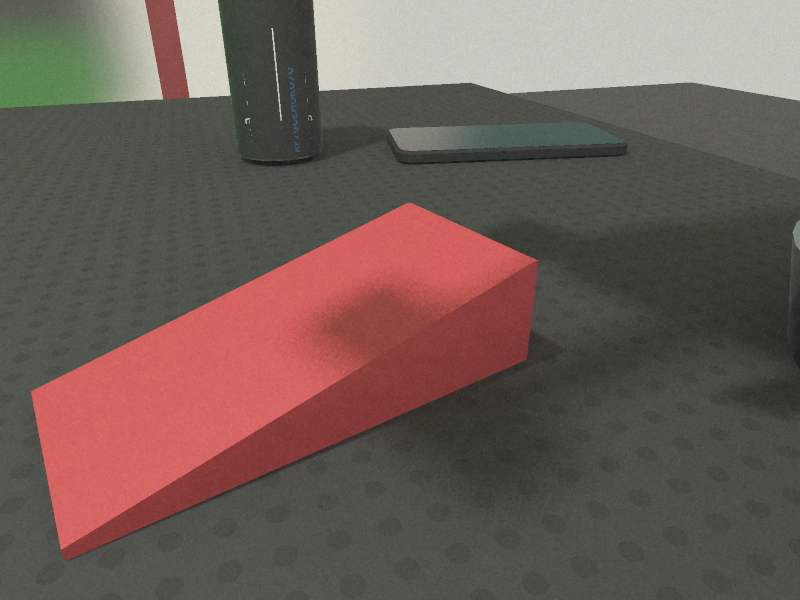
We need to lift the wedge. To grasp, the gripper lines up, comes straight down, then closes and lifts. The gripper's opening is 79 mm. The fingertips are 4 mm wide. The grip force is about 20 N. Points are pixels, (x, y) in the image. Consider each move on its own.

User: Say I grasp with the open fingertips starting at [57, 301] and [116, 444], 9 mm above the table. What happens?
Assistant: The fingers miss it, and close on air.

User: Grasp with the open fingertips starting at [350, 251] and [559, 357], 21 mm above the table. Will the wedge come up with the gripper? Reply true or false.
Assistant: false

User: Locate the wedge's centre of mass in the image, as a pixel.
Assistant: [343, 328]
